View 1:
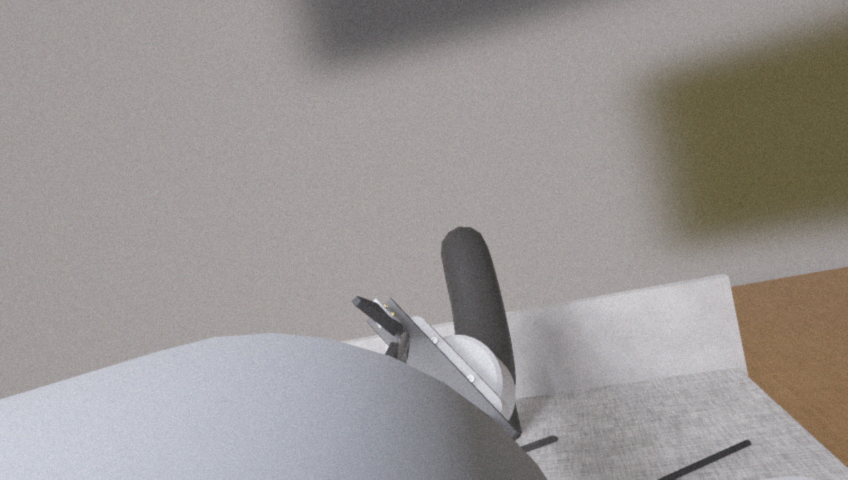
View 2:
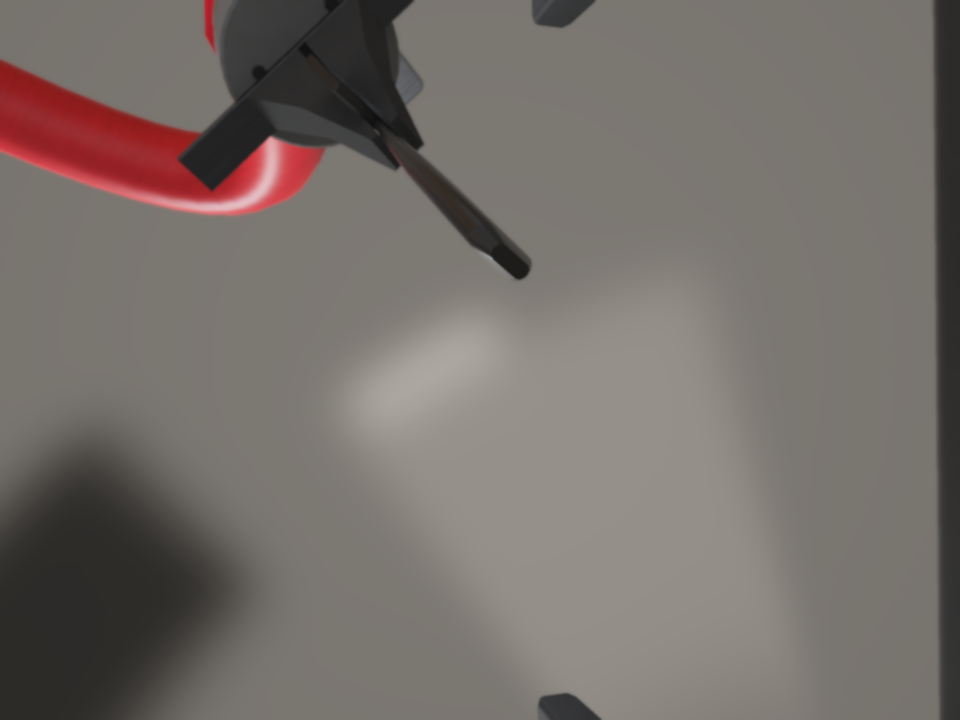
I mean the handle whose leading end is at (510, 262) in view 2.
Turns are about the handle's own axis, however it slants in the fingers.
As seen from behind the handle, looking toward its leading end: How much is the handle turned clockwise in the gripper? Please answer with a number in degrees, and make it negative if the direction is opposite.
7
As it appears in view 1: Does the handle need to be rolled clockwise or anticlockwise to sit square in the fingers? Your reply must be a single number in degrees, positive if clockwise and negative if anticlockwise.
-7
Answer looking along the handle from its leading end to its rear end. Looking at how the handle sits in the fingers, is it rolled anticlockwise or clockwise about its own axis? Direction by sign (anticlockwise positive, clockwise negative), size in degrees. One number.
7
